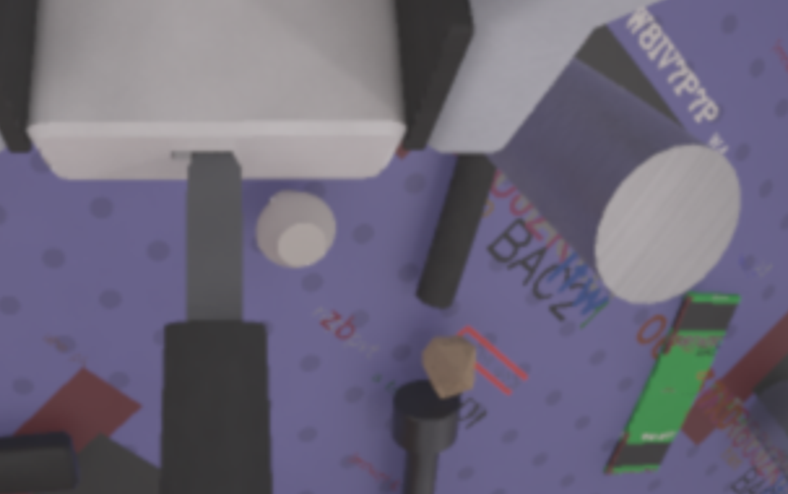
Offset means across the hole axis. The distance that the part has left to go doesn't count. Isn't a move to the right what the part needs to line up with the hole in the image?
No
